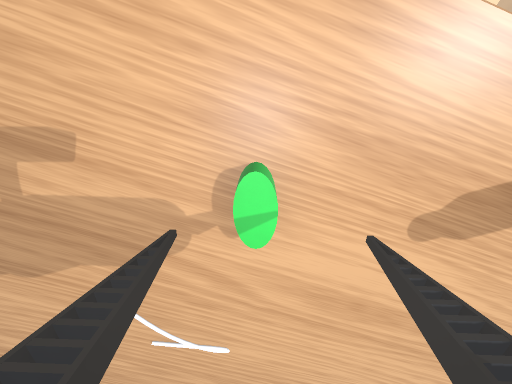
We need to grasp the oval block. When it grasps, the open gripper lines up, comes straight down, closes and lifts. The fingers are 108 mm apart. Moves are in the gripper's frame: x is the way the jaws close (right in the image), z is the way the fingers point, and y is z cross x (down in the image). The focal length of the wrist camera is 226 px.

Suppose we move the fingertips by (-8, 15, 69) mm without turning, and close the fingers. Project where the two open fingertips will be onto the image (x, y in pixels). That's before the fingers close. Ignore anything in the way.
(196, 201) and (320, 205)

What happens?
It's held firmly, and lifts cleanly.

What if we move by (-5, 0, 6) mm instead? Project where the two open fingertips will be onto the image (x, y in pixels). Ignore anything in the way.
(172, 226) and (353, 231)

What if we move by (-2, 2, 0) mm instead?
(174, 235) and (362, 241)

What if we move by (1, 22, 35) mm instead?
(197, 230) and (340, 235)

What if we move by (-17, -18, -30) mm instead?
(105, 236) and (365, 244)

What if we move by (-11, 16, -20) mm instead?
(145, 279) and (354, 286)

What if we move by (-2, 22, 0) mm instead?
(178, 262) and (355, 268)

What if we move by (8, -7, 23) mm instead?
(198, 204) and (365, 209)
